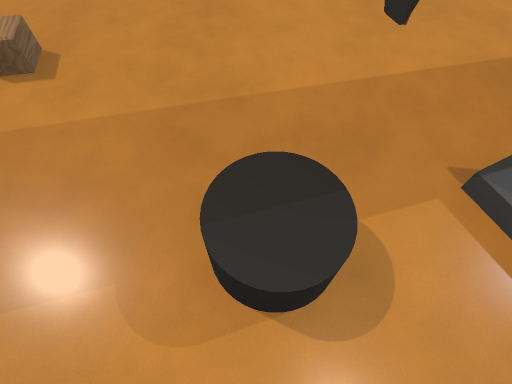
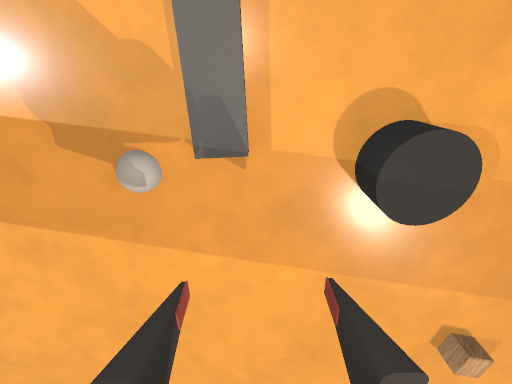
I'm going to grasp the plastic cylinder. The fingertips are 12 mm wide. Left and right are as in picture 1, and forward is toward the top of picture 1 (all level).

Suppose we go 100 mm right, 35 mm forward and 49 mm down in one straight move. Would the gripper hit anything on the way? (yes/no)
no
